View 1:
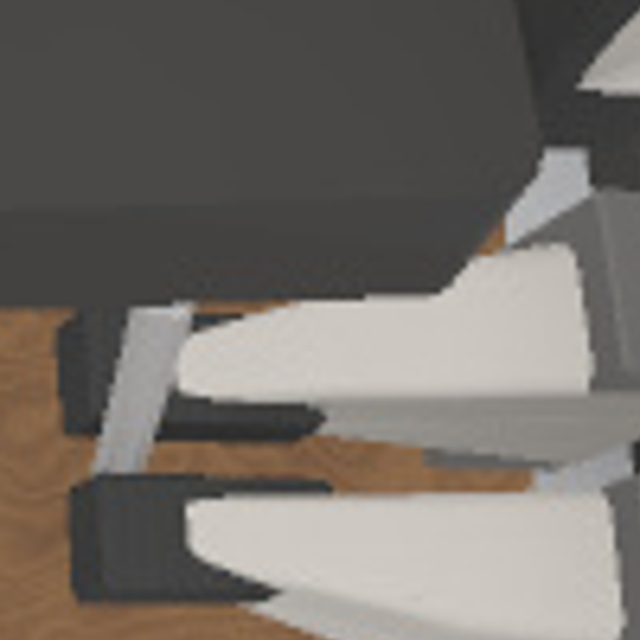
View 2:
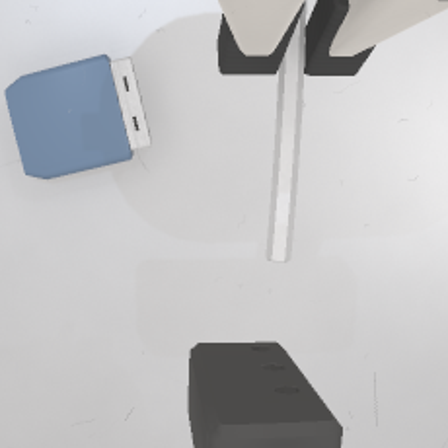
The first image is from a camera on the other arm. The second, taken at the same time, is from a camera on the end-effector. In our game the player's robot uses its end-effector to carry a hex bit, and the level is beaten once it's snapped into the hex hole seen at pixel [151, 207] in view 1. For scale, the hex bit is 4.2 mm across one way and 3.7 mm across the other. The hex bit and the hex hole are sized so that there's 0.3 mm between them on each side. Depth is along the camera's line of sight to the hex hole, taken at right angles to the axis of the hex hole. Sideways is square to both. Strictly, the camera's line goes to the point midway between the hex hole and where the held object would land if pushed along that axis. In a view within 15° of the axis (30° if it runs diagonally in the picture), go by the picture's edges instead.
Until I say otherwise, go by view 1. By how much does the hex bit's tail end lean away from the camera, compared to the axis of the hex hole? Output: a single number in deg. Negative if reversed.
-1

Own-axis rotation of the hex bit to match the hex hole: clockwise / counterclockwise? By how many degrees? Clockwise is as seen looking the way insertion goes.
18° clockwise

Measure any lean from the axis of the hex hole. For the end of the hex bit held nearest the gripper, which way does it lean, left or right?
right

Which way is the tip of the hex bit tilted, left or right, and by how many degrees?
Left, 4 degrees

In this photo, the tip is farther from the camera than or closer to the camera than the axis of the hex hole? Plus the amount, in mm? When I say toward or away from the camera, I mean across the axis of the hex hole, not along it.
6.1 mm farther

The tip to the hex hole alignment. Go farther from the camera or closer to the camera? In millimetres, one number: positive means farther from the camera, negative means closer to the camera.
-6.1

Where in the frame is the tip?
(167, 291)

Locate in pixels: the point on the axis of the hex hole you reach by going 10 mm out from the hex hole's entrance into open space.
(126, 271)

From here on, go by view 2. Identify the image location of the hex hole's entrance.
(286, 389)

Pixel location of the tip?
(278, 260)

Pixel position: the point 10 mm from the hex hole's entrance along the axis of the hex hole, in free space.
(290, 337)

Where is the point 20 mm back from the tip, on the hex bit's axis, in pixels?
(287, 139)

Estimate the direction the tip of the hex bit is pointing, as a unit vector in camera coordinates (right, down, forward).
[-0.06, 1.00, 0.04]

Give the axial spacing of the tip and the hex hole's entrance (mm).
24.9

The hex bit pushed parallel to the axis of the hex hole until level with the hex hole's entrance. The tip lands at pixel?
(270, 400)

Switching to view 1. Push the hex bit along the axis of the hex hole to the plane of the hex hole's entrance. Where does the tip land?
(236, 138)
